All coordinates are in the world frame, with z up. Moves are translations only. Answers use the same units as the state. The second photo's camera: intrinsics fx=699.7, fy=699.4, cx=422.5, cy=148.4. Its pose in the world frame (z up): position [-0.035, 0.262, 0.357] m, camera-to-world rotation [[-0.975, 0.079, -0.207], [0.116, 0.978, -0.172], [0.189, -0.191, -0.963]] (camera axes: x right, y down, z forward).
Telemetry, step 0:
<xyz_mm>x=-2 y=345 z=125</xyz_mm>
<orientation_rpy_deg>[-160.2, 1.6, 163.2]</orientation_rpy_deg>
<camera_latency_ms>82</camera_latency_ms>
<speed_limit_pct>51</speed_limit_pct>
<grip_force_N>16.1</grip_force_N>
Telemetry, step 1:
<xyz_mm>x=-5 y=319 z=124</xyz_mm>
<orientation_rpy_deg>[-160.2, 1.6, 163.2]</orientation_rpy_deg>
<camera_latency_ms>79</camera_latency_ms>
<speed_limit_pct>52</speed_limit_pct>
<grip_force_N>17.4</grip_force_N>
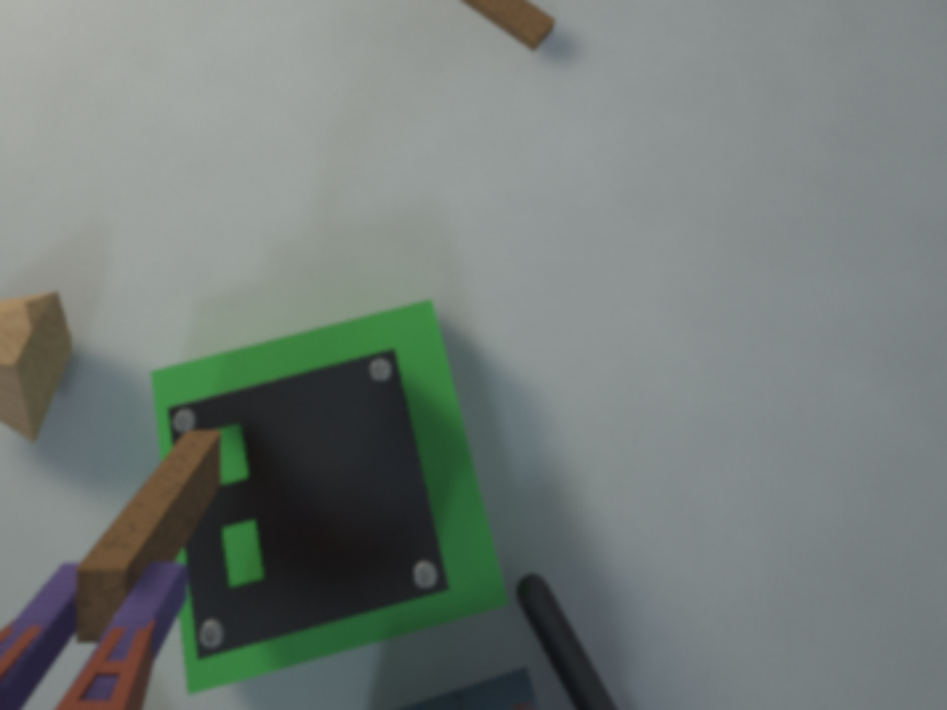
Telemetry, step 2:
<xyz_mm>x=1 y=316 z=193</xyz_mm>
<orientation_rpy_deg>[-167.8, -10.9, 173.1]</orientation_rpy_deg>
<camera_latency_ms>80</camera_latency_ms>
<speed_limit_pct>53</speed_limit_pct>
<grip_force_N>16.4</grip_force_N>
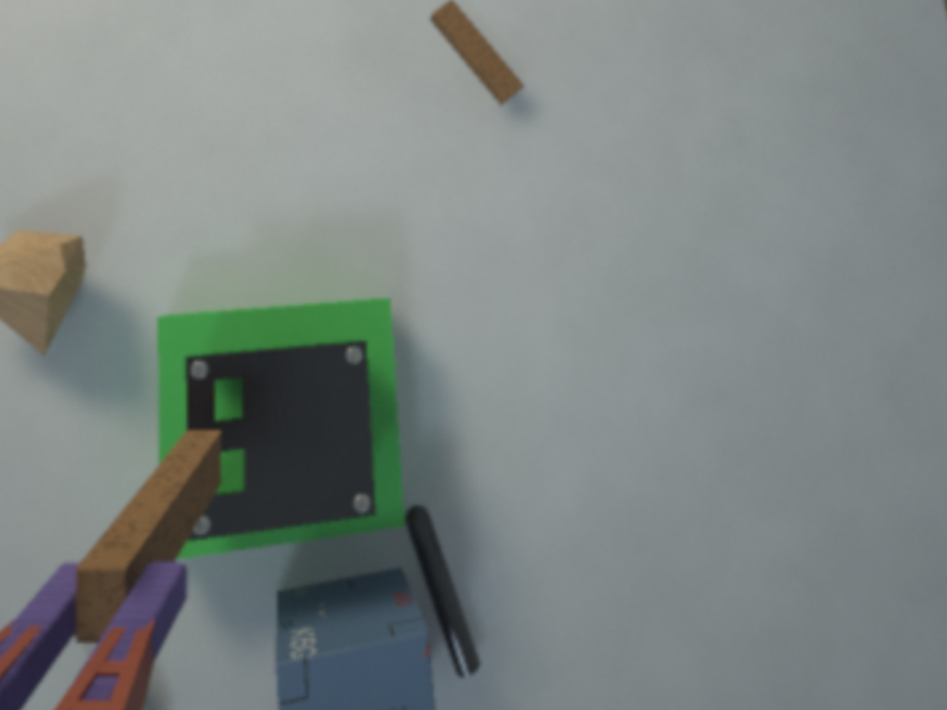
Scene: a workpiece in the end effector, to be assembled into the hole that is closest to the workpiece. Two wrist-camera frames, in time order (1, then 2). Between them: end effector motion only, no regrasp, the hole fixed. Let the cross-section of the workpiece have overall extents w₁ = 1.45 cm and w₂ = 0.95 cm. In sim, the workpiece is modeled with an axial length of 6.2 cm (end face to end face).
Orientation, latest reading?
[-167.8, -10.9, 173.1]
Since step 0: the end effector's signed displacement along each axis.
x=3 y=-29 z=68
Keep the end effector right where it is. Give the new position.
x=1 y=316 z=193
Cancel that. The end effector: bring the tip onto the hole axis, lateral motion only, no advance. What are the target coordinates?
x=1 y=314 z=193
